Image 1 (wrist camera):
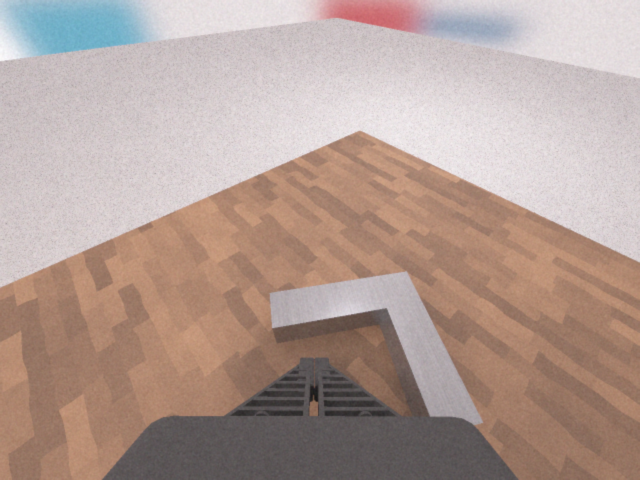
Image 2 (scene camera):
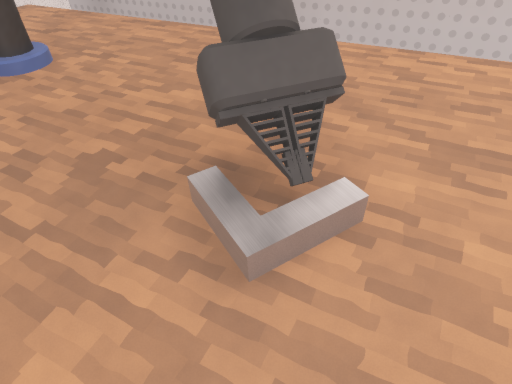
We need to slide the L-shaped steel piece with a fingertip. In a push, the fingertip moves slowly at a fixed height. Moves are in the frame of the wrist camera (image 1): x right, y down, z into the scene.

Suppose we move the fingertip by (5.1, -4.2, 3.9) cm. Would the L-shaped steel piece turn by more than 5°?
Yes.

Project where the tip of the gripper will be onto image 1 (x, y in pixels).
(385, 281)

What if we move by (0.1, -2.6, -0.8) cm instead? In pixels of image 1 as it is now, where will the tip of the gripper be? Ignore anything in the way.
(316, 323)

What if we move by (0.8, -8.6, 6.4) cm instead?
(325, 222)

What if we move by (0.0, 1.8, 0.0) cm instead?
(314, 396)

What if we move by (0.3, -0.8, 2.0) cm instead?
(319, 337)

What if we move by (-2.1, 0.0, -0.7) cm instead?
(275, 370)
